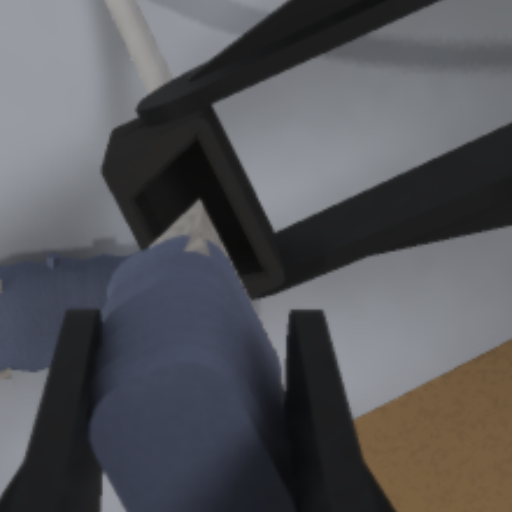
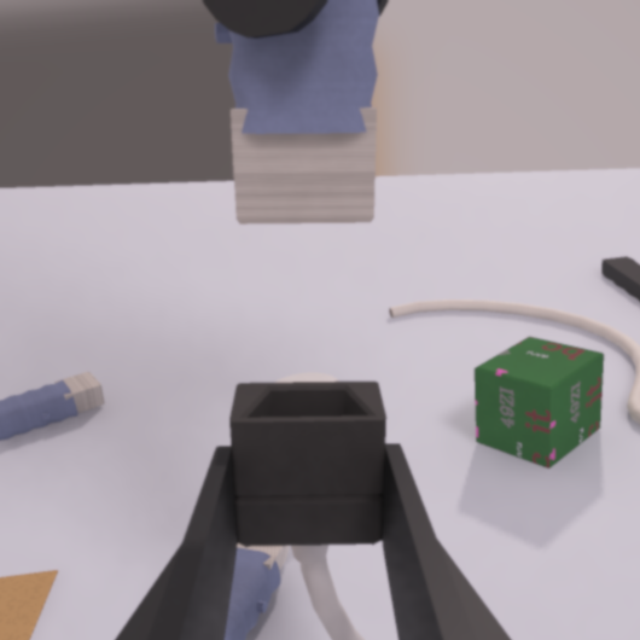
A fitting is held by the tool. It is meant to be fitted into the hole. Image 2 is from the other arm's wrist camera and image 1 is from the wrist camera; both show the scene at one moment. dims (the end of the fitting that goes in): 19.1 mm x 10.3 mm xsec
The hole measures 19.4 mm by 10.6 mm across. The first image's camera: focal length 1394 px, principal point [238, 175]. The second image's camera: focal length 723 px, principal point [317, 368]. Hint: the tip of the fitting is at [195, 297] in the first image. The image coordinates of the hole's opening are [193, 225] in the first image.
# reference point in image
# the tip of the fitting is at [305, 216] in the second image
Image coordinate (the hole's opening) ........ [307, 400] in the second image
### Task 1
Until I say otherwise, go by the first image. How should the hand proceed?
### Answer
It's lined up and straight, so guide it straight in.
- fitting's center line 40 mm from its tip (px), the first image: [194, 458]
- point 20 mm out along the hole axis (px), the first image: [194, 271]
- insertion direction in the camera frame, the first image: [-0.04, -0.22, 0.97]
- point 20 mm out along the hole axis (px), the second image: [306, 279]
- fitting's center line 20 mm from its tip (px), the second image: [303, 67]
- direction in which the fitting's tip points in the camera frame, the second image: [0.01, 0.92, 0.38]
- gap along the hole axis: 29.4 mm
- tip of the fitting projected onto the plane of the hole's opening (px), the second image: [307, 400]
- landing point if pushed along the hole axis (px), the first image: [194, 224]
